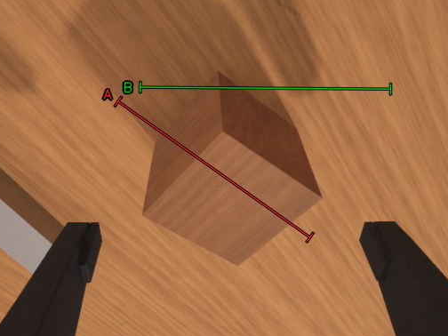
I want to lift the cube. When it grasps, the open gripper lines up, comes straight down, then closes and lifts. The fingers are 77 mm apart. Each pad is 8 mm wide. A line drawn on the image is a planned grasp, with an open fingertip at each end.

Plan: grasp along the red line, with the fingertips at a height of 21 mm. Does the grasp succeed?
Yes.
